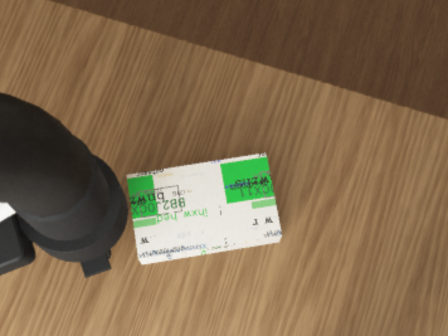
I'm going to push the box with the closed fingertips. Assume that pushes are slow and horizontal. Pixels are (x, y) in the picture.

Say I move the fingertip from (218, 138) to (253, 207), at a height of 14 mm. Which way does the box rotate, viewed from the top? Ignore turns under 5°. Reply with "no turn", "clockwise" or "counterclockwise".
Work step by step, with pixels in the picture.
In the picture, it goes mostly down.
The center of mass is at (203, 208).
The push's line passes right of the center of mass.
Pushing down, right of the center of mass, turns it clockwise.
Answer: clockwise
